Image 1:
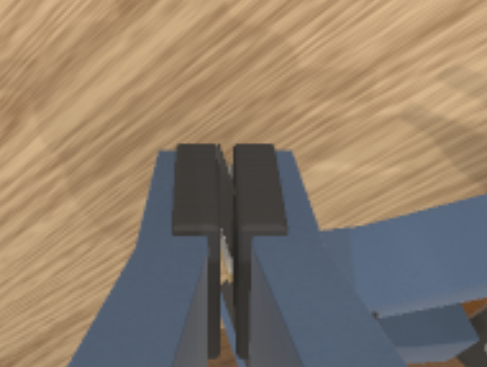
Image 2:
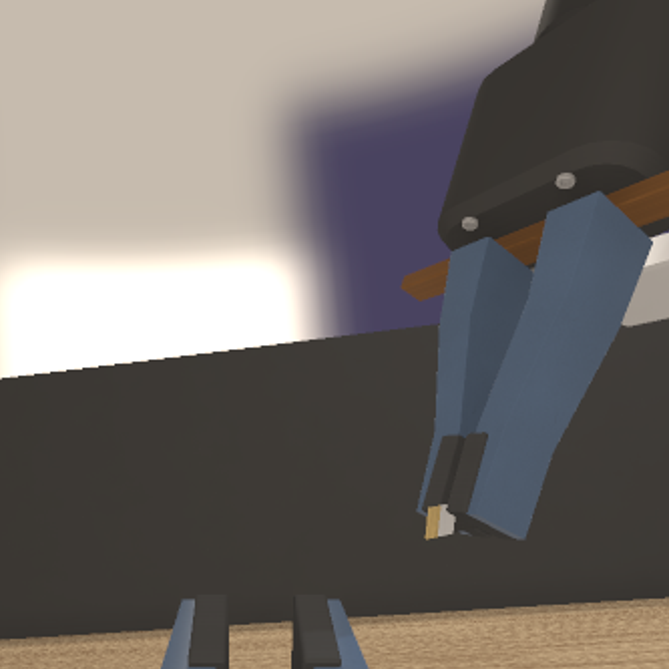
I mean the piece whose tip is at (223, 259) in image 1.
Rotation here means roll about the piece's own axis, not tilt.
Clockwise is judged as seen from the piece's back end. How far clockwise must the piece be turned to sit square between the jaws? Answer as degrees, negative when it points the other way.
15.4
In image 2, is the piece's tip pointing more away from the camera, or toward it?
toward
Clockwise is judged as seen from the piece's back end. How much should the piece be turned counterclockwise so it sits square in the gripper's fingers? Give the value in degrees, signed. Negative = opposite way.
-15.4
